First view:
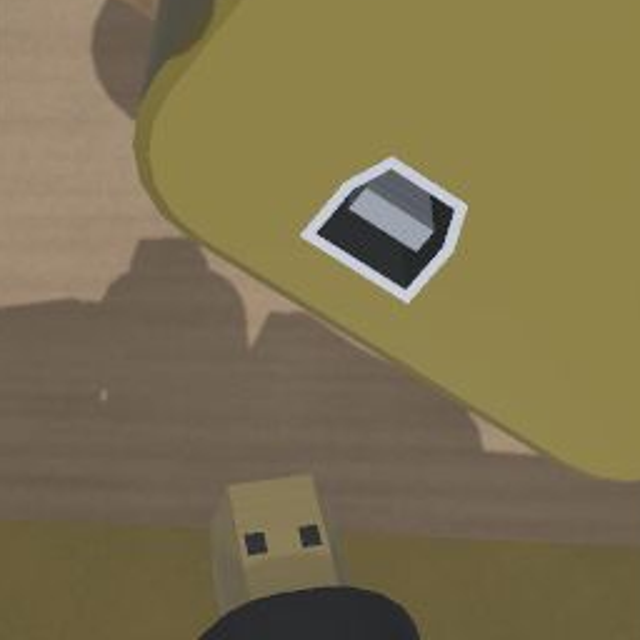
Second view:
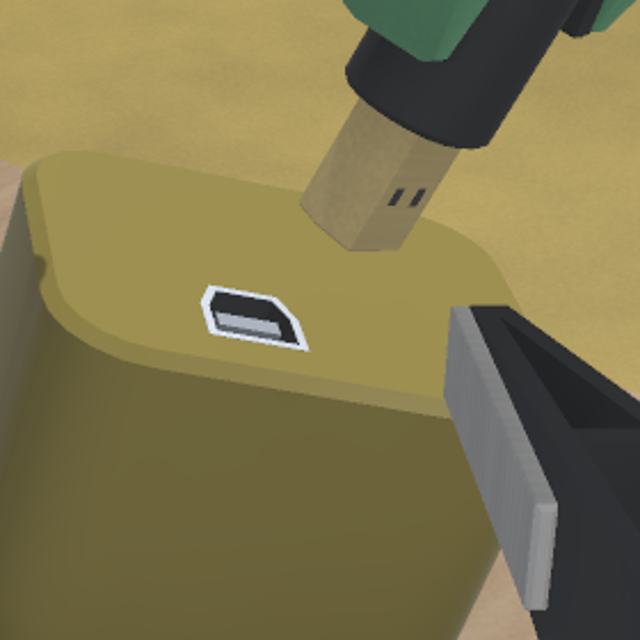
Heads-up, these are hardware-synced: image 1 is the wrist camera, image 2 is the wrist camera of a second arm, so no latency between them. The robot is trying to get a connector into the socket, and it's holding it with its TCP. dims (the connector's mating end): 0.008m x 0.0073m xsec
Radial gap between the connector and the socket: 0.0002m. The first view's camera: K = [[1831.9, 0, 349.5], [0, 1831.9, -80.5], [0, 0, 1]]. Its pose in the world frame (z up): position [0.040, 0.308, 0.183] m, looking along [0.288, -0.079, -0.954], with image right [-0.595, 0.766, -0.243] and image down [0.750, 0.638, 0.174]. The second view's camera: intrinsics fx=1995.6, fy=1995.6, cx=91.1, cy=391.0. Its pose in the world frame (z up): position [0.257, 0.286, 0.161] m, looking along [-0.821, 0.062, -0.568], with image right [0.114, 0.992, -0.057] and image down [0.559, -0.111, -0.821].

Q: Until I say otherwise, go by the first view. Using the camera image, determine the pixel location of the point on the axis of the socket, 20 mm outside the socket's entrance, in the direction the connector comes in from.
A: [403, 388]
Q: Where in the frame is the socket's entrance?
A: [391, 225]
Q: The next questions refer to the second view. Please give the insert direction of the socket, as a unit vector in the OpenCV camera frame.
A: [-0.27, 0.81, 0.52]
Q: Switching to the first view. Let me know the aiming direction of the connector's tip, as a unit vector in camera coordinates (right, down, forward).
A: [-0.20, -0.44, 0.88]
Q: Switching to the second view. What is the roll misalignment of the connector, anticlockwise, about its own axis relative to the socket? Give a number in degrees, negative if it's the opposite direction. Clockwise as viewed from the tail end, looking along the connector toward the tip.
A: 37
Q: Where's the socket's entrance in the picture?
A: [251, 316]
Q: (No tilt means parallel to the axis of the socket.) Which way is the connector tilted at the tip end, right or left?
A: Left
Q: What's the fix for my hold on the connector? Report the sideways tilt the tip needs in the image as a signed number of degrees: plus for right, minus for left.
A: 10°
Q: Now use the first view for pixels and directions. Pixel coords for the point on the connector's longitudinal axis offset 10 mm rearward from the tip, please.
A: [294, 633]
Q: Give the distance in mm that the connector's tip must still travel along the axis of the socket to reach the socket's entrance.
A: 18 mm
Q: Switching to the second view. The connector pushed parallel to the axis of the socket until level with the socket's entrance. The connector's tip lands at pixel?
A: [276, 400]
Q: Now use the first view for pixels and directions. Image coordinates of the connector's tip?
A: [269, 518]
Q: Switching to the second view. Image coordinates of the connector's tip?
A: [343, 228]
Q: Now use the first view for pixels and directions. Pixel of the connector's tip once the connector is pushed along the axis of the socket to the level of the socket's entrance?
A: [275, 356]
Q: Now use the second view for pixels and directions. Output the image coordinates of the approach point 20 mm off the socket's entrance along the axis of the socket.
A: [317, 136]
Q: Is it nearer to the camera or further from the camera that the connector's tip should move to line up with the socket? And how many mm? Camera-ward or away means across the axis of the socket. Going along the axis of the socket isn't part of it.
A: Further, 14 mm
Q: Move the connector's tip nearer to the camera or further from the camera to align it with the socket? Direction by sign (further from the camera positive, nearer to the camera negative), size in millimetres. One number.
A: 14
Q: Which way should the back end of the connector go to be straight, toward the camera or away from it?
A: Toward the camera, by 6°.
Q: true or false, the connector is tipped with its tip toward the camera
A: true
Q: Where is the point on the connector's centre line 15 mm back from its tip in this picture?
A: [432, 80]
